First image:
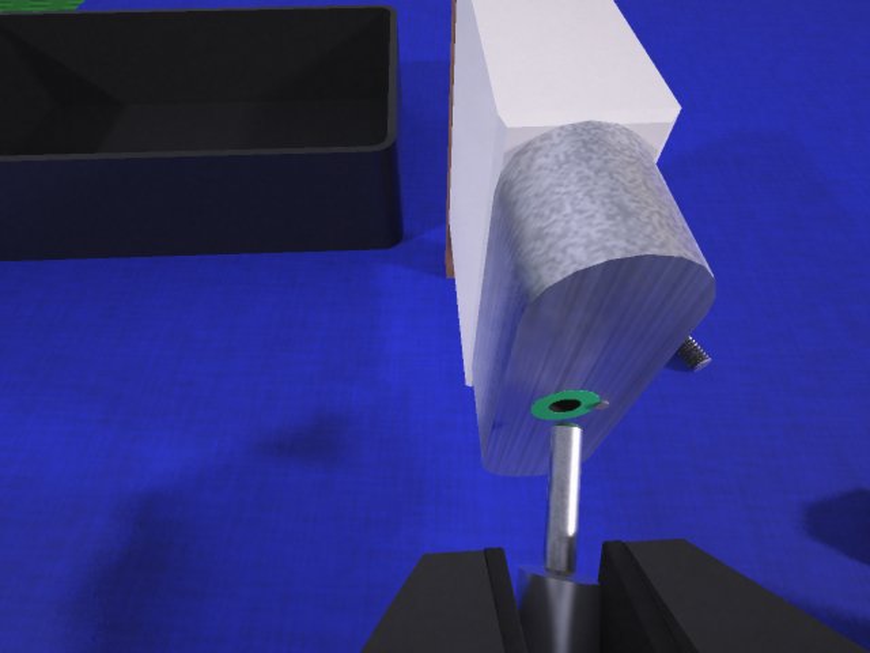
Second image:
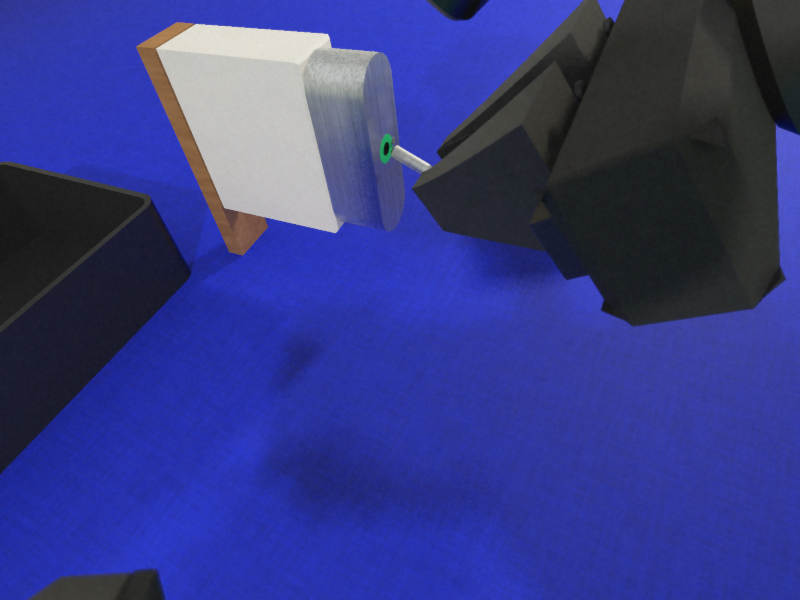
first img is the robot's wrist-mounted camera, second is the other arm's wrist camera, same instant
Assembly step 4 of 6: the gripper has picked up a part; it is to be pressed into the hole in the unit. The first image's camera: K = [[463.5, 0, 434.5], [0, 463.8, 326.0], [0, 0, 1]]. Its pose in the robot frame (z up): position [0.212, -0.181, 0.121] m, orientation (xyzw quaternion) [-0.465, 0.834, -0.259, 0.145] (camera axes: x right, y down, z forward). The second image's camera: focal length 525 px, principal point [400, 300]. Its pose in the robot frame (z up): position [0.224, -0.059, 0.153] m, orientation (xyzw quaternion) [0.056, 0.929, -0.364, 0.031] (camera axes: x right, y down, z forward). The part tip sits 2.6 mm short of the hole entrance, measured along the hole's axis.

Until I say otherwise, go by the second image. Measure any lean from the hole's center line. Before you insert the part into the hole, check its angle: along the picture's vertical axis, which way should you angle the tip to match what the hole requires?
Down

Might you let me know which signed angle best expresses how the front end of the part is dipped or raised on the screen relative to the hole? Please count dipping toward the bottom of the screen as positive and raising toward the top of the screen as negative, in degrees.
-19.6°

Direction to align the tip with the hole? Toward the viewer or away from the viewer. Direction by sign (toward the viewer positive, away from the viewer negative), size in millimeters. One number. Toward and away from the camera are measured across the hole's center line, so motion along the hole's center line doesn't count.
-0.2
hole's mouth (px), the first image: [564, 405]
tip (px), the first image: [567, 424]
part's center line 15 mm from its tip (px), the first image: [560, 546]
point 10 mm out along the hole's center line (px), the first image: [581, 479]
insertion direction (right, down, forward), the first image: [-0.05, -0.82, 0.57]
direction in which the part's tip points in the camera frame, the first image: [0.15, -0.94, 0.32]
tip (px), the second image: [393, 150]
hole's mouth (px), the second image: [386, 148]
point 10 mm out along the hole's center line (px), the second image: [414, 153]
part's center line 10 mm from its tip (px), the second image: [418, 165]
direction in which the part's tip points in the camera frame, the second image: [-0.80, -0.55, 0.24]
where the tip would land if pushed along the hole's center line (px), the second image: [386, 149]
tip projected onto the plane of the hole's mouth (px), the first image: [563, 405]
